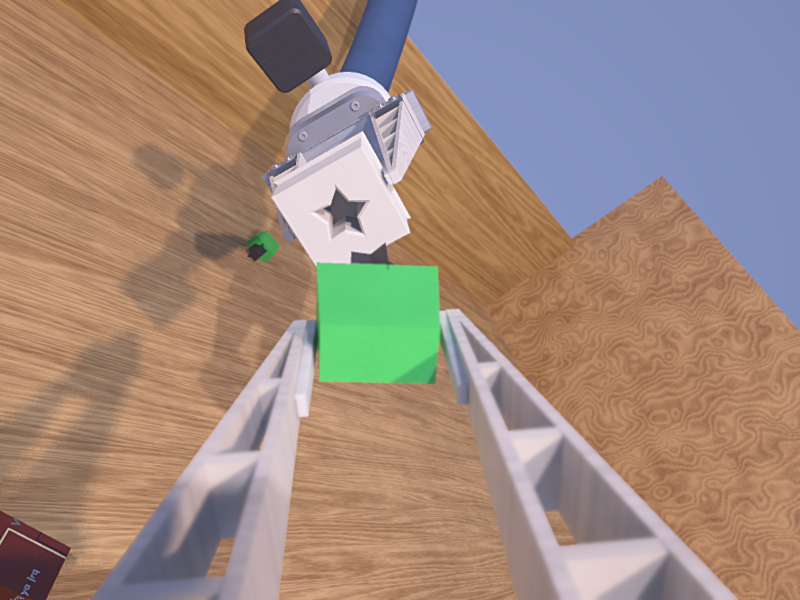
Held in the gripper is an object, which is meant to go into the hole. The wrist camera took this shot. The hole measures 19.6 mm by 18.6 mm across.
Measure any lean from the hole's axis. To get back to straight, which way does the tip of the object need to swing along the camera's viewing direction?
Toward the camera
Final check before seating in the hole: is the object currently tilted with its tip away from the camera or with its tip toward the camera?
It is tilted with its tip 2° away from the camera.
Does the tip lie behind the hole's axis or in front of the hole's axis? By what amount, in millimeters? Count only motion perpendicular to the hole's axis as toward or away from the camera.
in front, 1.8 mm
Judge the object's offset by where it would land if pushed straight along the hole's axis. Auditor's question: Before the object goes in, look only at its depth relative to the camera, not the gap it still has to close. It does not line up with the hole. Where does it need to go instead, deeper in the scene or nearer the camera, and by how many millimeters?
Deeper in the scene, 1.8 mm
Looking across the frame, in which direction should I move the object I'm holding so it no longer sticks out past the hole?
To the left.
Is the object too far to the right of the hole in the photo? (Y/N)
Y
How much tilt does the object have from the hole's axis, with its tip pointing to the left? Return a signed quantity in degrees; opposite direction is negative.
-1
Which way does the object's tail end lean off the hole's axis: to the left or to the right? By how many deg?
left, 1°
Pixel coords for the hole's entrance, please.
(341, 216)
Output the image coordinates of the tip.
(374, 268)
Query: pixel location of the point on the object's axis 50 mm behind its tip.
(378, 346)
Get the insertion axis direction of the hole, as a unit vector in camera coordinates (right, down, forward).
[-0.07, -0.40, 0.92]
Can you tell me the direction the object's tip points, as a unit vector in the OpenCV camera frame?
[-0.05, -0.36, 0.93]
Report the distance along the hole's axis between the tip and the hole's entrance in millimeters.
59.7 mm
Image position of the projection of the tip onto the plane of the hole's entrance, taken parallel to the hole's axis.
(370, 211)
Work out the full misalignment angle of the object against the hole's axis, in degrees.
2°
